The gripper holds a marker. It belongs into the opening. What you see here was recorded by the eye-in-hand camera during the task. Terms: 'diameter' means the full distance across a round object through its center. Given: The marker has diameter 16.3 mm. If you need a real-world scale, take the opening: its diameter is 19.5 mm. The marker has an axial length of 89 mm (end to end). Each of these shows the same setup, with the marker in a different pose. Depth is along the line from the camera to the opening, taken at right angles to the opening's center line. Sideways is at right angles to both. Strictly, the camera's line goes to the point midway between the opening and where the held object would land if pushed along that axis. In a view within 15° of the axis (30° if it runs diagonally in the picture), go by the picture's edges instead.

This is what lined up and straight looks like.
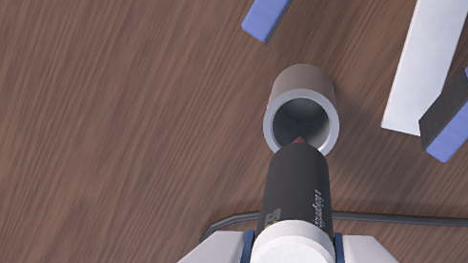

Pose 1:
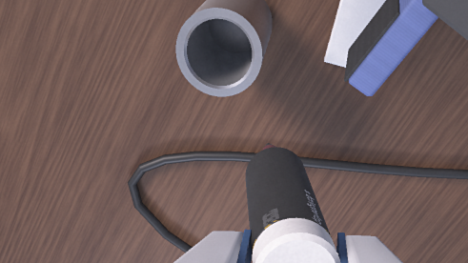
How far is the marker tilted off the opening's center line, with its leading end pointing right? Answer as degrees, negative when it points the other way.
-5
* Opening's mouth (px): (219, 53)
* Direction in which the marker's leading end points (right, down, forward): [-0.09, -0.42, 0.90]
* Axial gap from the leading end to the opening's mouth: 1.1 mm

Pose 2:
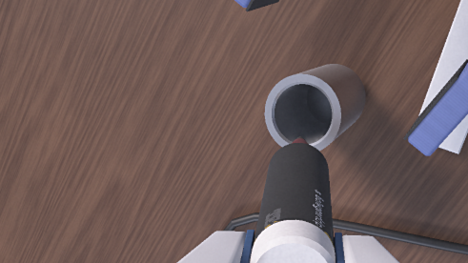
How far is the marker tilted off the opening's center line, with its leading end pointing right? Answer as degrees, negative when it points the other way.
-14
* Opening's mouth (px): (302, 115)
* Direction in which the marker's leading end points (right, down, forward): [0.03, -0.45, 0.89]
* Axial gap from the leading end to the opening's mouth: 7.2 mm

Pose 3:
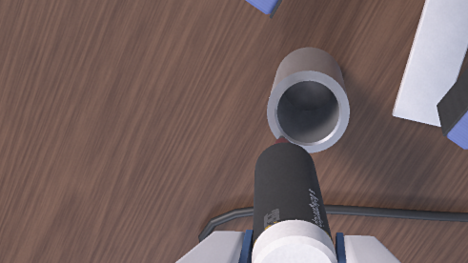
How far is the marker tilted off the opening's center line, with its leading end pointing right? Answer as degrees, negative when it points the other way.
-4
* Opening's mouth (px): (308, 113)
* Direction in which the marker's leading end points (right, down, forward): [-0.04, -0.45, 0.89]
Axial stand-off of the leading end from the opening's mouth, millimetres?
Unclear when looking along the axis: about 0 to 17 mm. A side view would help.

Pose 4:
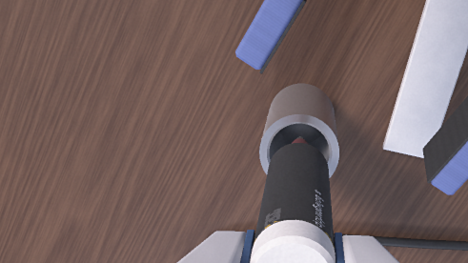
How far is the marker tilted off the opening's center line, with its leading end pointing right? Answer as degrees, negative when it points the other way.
0
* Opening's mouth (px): (299, 153)
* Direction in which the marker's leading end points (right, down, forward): [0.03, -0.45, 0.89]
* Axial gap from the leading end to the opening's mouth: 0.3 mm

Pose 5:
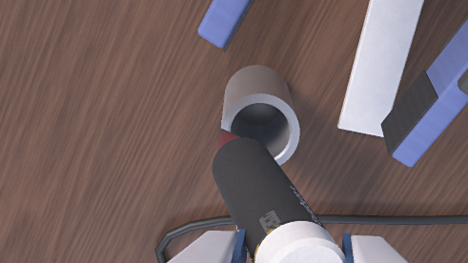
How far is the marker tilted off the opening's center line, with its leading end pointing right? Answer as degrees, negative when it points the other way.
-12
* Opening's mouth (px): (260, 133)
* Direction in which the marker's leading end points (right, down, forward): [-0.28, -0.47, 0.84]
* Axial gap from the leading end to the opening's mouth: 7.8 mm

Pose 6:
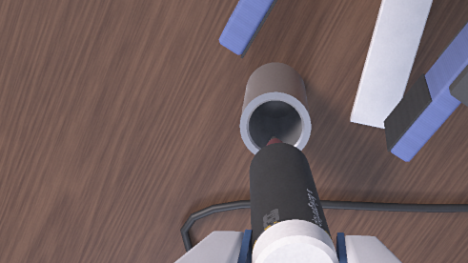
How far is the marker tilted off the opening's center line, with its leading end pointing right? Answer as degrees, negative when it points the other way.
-3
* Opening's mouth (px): (275, 127)
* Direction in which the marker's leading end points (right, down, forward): [-0.07, -0.45, 0.89]
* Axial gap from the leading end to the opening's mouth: 27.5 mm

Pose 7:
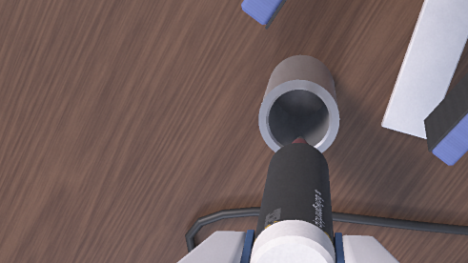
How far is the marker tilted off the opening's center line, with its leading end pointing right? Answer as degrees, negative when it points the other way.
0
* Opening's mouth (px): (298, 121)
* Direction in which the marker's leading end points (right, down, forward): [0.03, -0.45, 0.89]
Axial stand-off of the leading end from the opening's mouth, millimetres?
Unclear when looking along the axis: about 0 to 20 mm. A side view would help.
